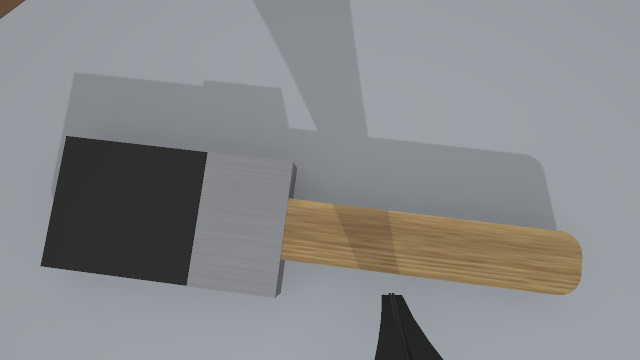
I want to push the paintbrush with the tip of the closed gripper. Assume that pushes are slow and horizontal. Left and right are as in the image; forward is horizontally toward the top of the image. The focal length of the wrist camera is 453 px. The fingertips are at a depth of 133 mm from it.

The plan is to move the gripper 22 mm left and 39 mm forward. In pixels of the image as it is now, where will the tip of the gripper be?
(317, 171)

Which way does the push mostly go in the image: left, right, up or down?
up

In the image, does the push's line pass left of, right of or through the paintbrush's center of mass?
Right of it

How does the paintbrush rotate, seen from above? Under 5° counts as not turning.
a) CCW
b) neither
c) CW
a
